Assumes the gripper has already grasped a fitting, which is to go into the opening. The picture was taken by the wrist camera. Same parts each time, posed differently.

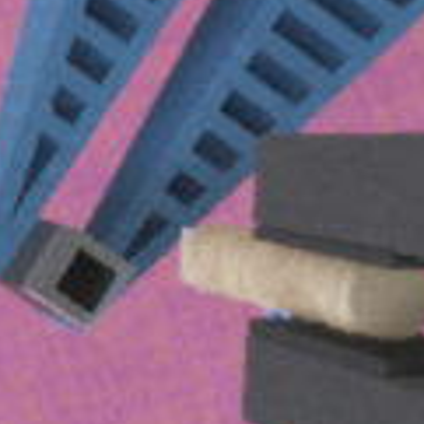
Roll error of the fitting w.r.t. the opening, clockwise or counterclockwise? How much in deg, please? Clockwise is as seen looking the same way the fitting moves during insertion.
Counterclockwise, 32°
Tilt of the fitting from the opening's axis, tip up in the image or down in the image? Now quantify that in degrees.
0°
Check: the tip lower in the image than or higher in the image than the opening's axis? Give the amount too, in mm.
Higher, 7 mm
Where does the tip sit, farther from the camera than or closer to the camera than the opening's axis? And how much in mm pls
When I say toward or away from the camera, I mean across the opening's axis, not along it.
Farther, 2 mm

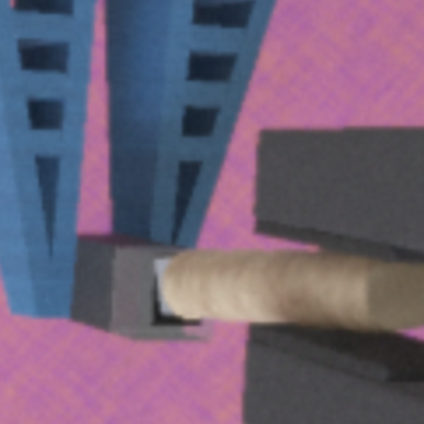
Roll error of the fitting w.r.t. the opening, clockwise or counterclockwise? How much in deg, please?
Counterclockwise, 9°
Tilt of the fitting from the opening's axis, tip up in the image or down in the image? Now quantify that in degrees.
Down, 5°
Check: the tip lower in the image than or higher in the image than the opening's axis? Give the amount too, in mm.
Higher, 2 mm

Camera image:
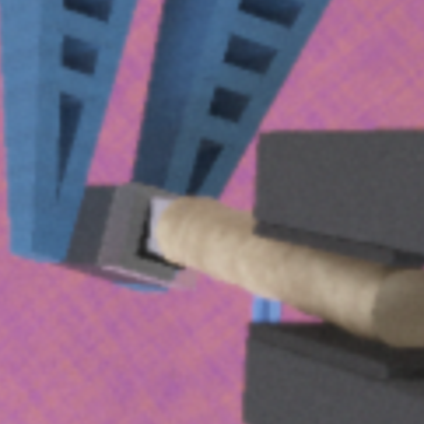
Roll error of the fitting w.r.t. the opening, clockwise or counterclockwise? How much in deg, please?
Counterclockwise, 14°
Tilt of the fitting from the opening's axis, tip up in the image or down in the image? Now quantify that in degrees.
Up, 8°
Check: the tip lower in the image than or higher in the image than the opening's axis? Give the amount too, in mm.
Higher, 1 mm
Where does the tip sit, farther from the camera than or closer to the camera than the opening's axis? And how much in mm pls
Closer, 1 mm

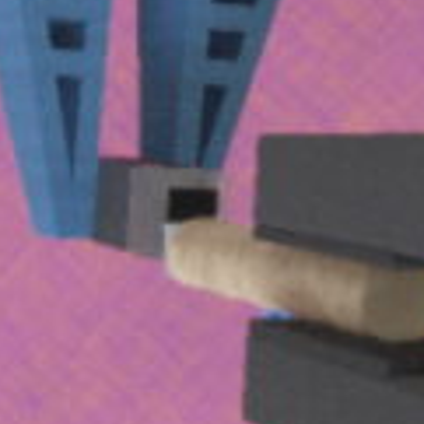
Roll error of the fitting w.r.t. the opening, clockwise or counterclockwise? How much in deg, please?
Counterclockwise, 6°
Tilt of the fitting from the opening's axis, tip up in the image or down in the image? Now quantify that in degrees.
Down, 1°
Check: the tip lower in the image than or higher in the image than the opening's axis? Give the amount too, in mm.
Lower, 3 mm

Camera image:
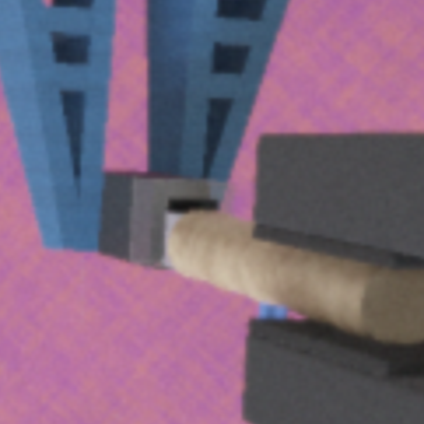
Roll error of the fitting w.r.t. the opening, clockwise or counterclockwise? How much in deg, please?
0°
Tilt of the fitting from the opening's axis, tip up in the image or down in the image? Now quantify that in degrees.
Up, 1°
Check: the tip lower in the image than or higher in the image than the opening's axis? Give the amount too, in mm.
Lower, 1 mm
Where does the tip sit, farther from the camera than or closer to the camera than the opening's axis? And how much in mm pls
Closer, 1 mm
